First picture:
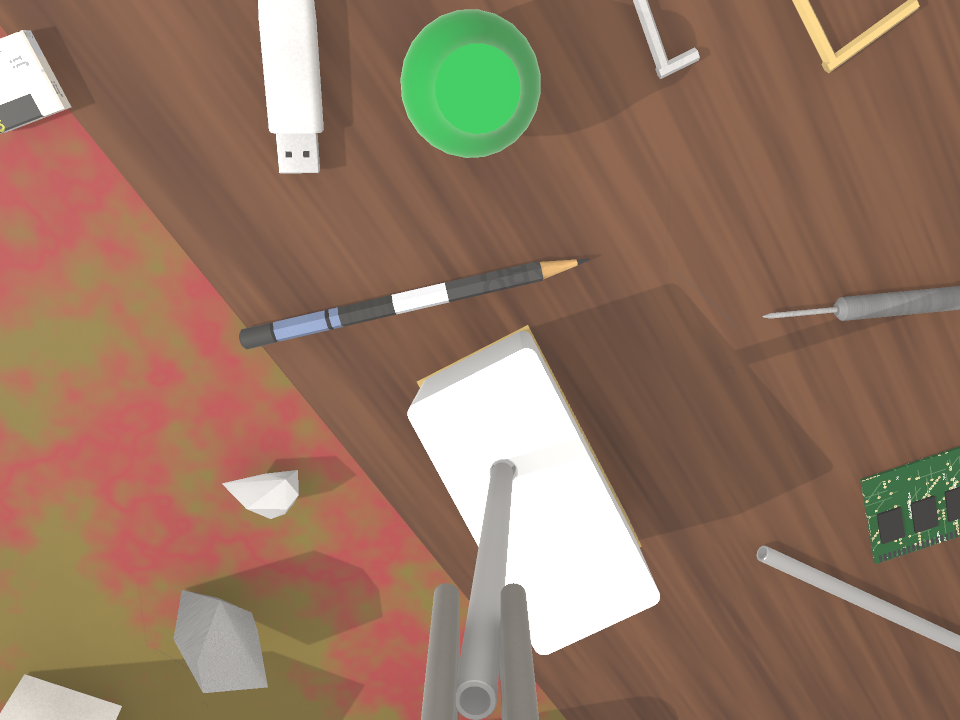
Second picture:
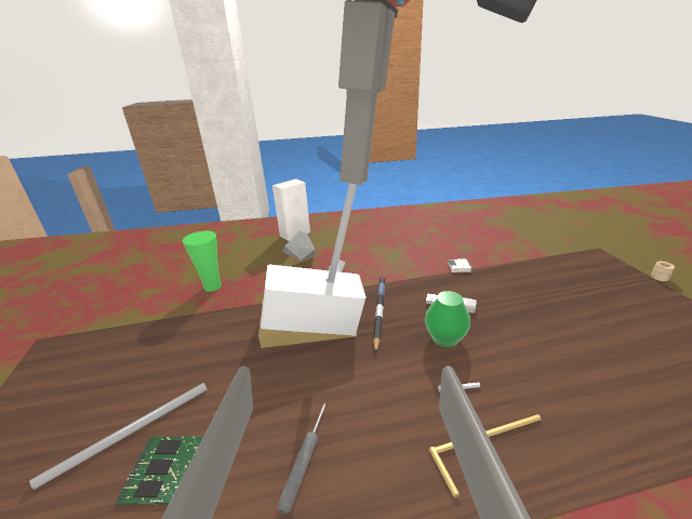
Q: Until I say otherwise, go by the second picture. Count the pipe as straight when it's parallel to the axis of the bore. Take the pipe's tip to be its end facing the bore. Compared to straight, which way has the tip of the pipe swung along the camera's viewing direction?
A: Toward the camera

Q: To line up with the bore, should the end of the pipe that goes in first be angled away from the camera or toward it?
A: away

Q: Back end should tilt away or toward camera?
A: toward
